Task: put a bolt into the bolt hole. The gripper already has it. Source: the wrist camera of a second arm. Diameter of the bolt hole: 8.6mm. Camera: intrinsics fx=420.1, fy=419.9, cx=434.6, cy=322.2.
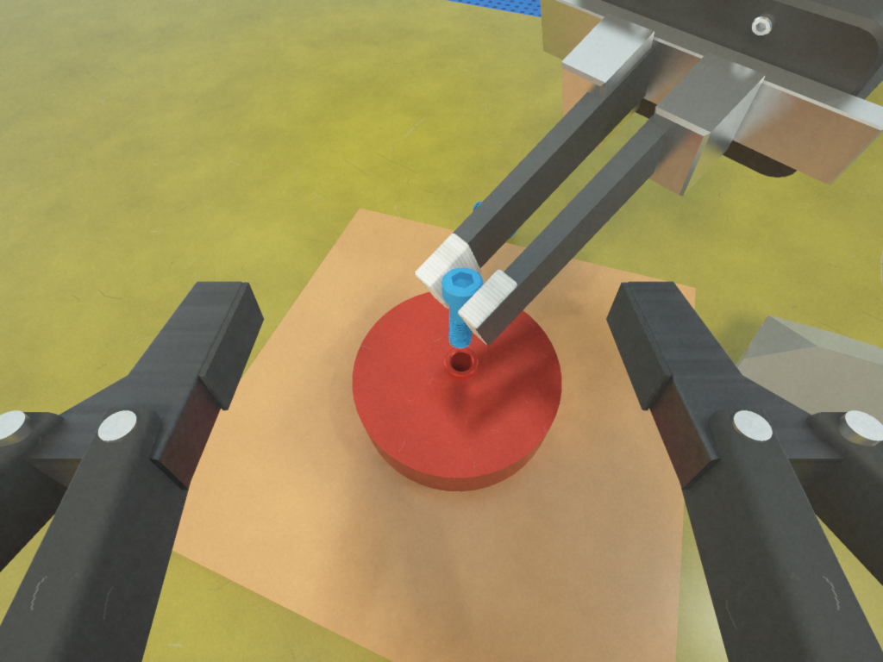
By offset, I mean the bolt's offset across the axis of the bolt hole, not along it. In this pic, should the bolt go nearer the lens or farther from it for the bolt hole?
Farther
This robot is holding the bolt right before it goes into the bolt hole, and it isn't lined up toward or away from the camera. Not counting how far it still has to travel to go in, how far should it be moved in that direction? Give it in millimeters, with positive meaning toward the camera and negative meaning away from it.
-1.4 mm
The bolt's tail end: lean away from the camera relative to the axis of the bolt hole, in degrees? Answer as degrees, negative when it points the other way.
6
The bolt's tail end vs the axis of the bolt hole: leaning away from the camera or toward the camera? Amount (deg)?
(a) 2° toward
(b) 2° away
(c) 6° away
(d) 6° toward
c
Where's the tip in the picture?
(460, 340)
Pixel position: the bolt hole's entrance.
(461, 360)
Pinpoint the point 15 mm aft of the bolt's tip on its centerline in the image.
(461, 311)
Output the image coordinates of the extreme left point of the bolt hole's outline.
(450, 360)
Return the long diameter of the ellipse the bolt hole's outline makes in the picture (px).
22
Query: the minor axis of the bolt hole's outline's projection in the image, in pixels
19
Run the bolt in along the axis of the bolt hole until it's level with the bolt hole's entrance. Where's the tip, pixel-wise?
(459, 364)
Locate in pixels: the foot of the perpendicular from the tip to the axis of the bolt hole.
(461, 336)
